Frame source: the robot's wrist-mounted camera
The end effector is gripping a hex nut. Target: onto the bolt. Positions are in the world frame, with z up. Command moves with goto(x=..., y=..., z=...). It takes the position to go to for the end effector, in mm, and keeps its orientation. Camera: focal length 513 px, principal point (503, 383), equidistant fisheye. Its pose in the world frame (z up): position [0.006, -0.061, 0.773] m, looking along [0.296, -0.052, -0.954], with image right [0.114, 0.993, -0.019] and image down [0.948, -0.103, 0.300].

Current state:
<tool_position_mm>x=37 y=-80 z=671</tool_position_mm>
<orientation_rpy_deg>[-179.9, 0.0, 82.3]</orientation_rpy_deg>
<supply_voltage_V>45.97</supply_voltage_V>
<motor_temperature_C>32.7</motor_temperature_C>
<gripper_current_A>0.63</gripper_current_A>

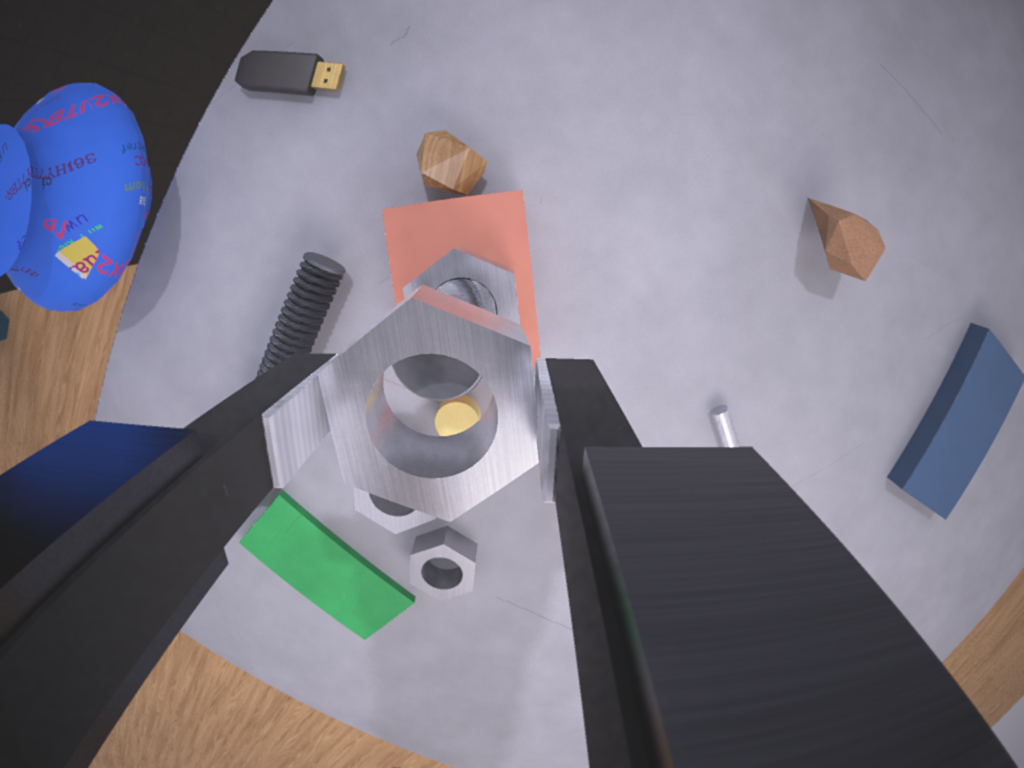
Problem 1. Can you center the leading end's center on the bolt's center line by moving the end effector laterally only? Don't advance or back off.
goto(x=32, y=-81, z=671)
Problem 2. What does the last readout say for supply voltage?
45.97 V
